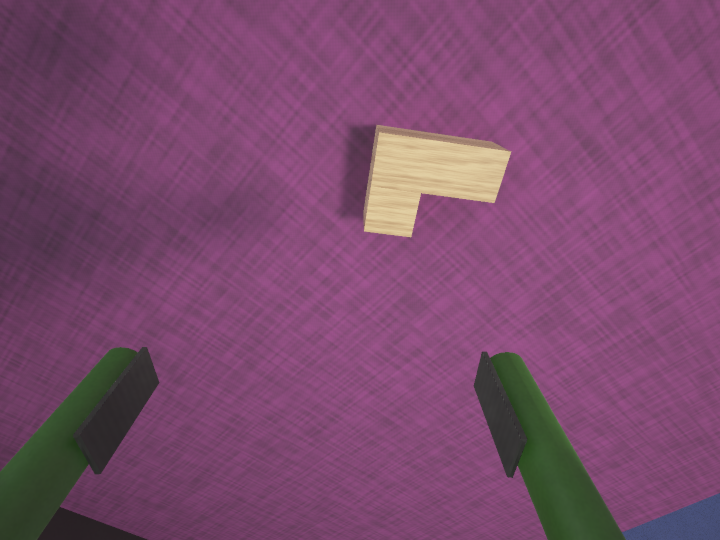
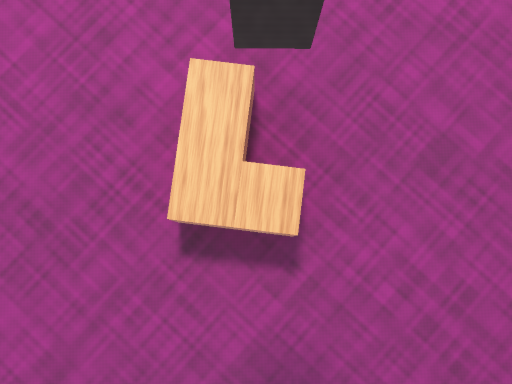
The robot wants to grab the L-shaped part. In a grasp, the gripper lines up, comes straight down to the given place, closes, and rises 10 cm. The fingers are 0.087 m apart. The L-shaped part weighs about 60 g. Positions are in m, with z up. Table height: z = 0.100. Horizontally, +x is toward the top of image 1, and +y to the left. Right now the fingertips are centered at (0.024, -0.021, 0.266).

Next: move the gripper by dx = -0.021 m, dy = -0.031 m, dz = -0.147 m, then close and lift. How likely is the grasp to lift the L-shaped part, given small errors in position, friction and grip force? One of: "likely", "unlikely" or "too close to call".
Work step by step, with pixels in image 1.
Open fingertips: (322, 228) and (454, 230)
Their height above the table: 0.019 m
Way in: clear.
The fingers overlap it by 0.014 m from their tips.
Width at the pads: 0.029 m
Once gripped, the pads press on it head-on.
Weight: about 60 g
Center of mass: (421, 174), 0.037 m horizontally from the middle of where it's gripped
The pads can hold that.
Answer: likely
